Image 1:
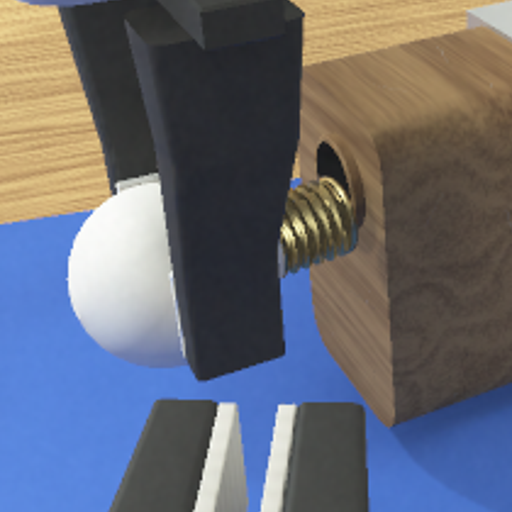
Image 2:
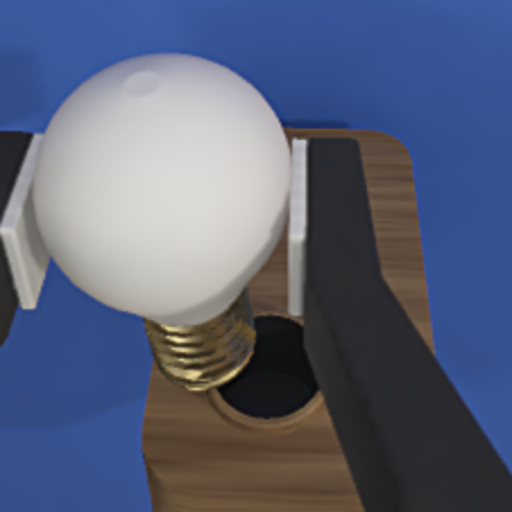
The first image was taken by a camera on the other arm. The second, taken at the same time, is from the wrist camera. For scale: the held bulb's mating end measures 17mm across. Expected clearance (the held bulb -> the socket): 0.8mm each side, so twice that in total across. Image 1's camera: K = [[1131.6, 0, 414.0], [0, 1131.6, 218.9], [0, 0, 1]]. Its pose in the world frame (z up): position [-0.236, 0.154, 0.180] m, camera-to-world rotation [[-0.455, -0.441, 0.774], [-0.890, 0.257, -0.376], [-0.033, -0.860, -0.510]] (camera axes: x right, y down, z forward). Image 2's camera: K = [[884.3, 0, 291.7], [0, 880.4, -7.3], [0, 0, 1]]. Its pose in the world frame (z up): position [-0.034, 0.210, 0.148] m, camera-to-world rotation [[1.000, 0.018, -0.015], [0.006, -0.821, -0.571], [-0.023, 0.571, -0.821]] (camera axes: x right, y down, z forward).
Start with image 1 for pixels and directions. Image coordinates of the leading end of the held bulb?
x=339, y=214

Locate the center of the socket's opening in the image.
x=333, y=184

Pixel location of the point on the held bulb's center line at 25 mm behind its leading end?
x=227, y=253

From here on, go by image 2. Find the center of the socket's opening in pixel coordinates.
x=268, y=364

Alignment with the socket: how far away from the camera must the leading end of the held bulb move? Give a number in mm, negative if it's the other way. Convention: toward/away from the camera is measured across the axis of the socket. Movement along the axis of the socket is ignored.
-2.4

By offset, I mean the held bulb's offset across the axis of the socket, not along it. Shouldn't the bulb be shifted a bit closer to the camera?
Yes

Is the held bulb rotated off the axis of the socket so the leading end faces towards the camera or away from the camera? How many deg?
1° towards

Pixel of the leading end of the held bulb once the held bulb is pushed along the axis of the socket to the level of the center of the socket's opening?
x=206, y=356

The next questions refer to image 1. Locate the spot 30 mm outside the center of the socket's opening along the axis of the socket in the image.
x=197, y=220

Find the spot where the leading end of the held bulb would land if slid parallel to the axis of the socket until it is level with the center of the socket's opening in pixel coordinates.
x=353, y=210

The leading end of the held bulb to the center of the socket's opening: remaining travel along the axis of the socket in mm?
3.2 mm

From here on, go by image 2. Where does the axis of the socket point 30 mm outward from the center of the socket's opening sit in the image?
x=266, y=243

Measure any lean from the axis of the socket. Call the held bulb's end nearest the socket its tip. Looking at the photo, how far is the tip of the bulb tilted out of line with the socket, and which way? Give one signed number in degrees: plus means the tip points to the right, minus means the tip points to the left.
5°

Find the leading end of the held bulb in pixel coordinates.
x=205, y=344

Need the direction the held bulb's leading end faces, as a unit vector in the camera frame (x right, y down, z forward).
[0.09, 0.82, 0.56]
